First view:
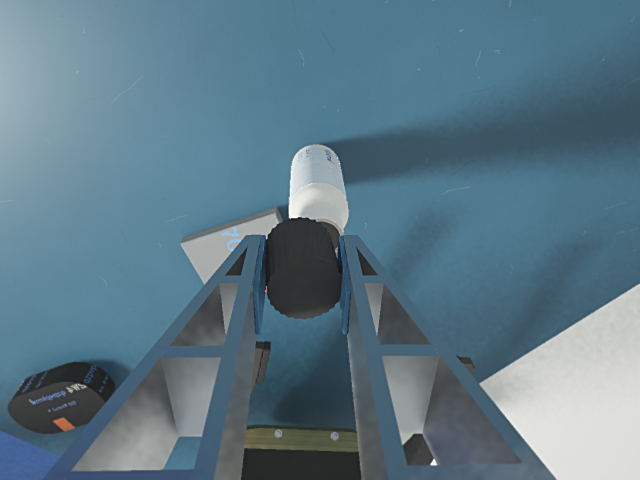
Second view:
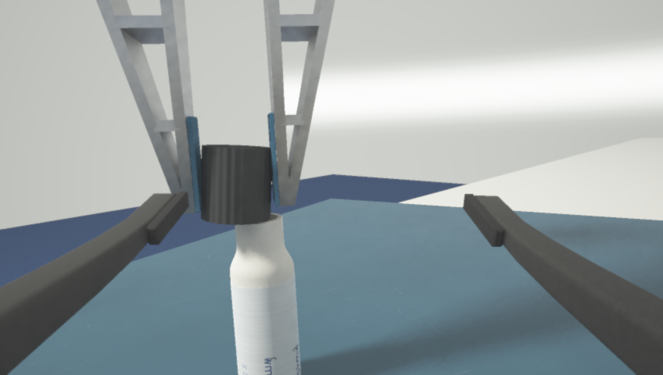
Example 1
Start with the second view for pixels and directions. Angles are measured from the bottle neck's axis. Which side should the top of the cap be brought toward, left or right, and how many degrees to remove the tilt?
Left, 6°
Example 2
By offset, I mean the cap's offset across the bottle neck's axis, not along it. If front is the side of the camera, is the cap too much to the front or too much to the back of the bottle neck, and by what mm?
Too much to the front, 2.3 mm.
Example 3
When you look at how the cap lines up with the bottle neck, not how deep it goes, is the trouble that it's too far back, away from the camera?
No
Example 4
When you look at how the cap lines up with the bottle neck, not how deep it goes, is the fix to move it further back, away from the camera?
Yes
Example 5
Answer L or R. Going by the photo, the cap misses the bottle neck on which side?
L
